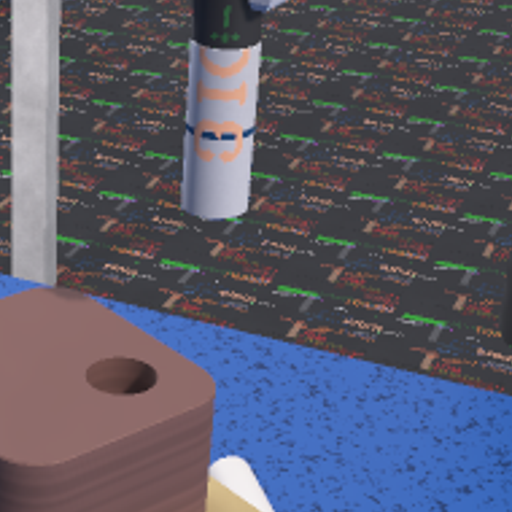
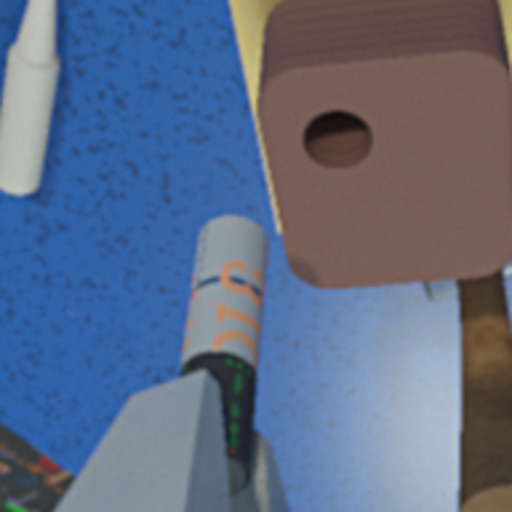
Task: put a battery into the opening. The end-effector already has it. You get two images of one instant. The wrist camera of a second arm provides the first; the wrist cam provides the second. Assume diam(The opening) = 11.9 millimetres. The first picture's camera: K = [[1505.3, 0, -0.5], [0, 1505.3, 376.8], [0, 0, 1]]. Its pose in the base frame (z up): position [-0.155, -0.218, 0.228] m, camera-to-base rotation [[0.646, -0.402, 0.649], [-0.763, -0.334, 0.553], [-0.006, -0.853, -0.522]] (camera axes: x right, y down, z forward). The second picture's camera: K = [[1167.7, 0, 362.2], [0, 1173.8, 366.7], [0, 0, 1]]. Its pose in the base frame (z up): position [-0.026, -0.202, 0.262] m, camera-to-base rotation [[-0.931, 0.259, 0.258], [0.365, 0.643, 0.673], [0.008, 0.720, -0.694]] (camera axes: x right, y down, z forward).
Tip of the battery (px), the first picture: (214, 207)
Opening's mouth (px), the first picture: (121, 375)
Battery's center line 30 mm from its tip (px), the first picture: (227, 21)
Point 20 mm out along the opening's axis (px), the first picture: (126, 267)
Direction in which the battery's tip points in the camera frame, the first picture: [0.01, 0.86, 0.50]
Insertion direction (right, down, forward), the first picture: [0.01, 0.85, 0.52]
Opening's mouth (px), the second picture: (337, 140)
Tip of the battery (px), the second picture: (234, 241)
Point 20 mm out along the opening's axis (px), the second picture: (336, 216)
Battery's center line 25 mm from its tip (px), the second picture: (220, 363)
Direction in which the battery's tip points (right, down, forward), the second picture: [0.00, -0.73, 0.68]
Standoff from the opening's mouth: 27.5 mm
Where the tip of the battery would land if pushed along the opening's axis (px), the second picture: (245, 134)
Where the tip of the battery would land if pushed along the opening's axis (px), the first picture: (203, 356)
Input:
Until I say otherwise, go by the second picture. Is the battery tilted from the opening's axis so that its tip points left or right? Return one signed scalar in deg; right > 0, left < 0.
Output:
0
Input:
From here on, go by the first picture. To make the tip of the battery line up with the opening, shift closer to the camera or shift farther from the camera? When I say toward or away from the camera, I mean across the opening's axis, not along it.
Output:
Closer
